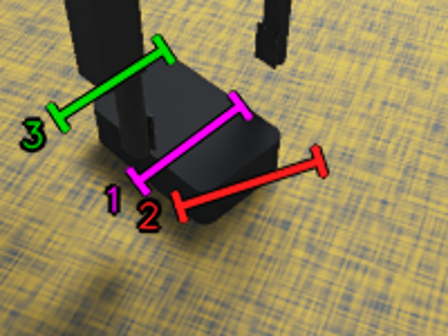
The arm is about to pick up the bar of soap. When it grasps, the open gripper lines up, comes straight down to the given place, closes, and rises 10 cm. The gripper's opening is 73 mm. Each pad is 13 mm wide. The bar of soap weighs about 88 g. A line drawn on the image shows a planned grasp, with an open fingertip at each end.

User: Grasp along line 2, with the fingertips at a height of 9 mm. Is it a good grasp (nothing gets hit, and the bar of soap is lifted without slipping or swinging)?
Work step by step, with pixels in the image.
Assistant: Open fingertips: (179, 206) and (319, 161)
Way in: clear.
The fingers overlap it by 16 mm from their tips.
They meet a corner or a slope.
That's too steep for friction to hold.
Answer: No
